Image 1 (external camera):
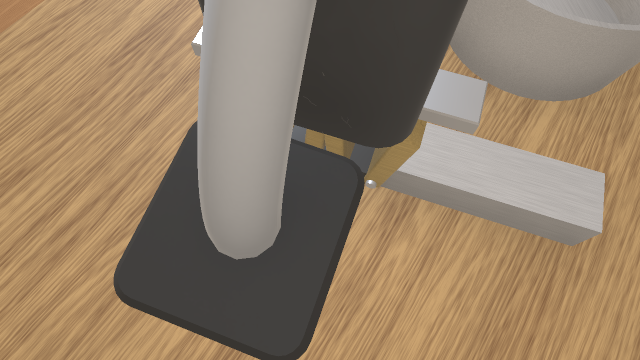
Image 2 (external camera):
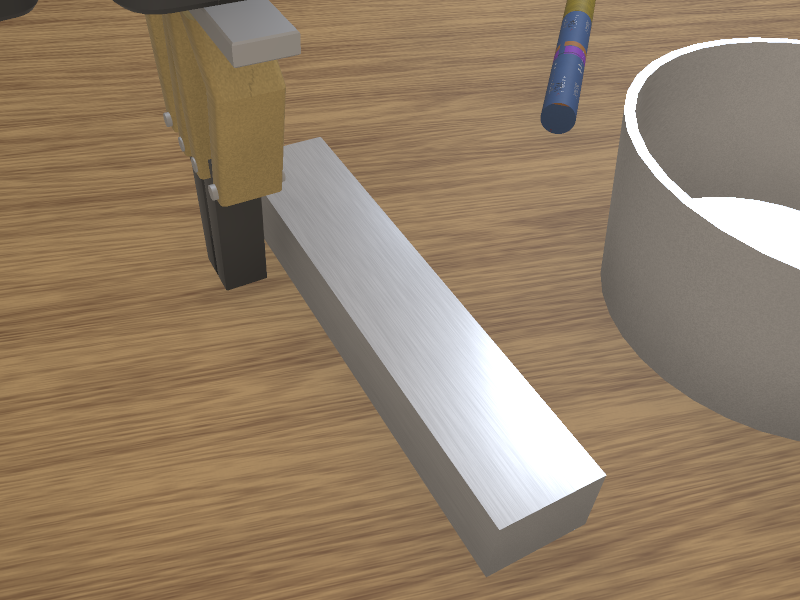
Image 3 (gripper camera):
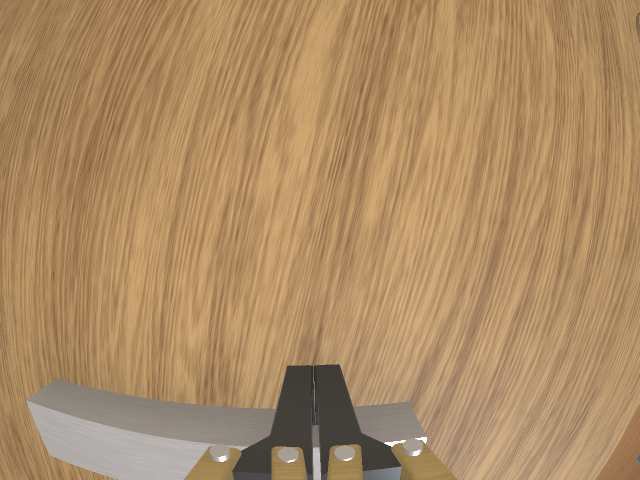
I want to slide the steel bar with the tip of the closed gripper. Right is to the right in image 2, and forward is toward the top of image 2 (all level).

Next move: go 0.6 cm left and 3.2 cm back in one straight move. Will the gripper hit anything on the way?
No
